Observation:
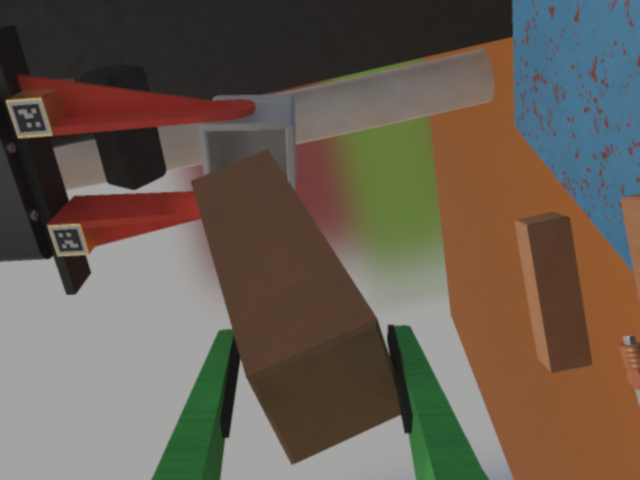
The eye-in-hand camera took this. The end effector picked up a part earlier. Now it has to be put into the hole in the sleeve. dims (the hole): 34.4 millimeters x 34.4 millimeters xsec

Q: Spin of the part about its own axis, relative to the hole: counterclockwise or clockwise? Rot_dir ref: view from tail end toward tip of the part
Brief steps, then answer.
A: Across its tip, its midline runs from (209, 213) to (277, 184)
Matched to the hole, that would run from (206, 203) to (279, 193)
So it's rolled about 17° counterclockwise
Final answer: counterclockwise
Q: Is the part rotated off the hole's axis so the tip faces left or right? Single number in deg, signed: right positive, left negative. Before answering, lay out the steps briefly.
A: Tip at (243, 198)
50 mm back along its center line: (269, 255)
If it were straight, that would be at (230, 259)
The difference has a component of 36.7 px right
At about 2.91 px/mm, that's 36.7 / 2.91 = 12.6 mm
Its tail end leans asin(12.6 / 50) = 15° that way, so its tip points left
Final answer: -15
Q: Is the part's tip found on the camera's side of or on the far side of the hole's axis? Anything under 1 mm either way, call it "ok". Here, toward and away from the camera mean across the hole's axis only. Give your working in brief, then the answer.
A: Tip at (243, 198), hole at (248, 168)
Gap along the axis ≈ 26.5 mm
Pushed straight in, it lands at (248, 174)
Its miss has a component of 5.9 px away from the camera
Scale that way ≈ 2.05 px/mm
Offset = 5.9 / 2.05 = 2.9 mm
Final answer: far side
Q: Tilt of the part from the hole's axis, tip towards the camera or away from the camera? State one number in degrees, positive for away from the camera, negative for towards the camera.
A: 4
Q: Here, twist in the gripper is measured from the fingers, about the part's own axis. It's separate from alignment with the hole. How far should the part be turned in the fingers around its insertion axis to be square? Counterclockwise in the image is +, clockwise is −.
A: -17°
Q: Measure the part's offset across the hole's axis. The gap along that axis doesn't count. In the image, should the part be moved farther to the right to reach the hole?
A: No
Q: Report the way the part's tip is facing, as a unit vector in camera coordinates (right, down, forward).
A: [-0.28, -0.46, 0.85]
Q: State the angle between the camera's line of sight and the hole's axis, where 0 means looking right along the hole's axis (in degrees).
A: 22
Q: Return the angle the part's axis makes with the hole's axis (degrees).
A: 15
